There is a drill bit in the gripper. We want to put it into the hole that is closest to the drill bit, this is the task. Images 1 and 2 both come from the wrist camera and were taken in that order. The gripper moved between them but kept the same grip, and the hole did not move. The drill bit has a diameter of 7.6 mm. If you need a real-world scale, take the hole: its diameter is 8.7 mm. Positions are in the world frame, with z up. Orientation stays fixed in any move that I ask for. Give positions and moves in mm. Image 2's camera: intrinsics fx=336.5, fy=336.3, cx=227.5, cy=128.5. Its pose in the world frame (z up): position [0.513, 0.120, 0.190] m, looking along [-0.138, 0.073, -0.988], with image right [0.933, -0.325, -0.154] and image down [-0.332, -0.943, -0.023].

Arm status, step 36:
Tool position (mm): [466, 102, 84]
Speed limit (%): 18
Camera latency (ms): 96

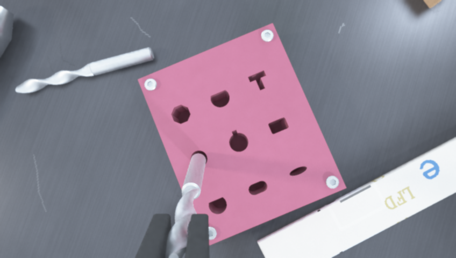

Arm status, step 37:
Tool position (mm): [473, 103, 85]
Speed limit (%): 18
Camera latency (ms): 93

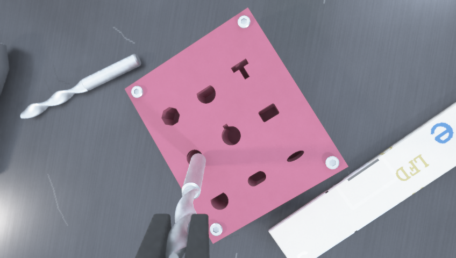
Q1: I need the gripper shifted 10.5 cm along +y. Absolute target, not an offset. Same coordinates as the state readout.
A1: [473, 208, 85]

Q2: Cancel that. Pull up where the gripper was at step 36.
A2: [466, 102, 84]

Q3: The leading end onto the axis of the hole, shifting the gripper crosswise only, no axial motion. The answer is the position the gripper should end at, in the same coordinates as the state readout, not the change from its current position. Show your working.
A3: Now at [473, 103, 85]
Move by [-2, 2, 0]
x: 473 - 2 = 471
y: 103 + 2 = 105
z: 85 + 0 = 85
Answer: [471, 105, 85]
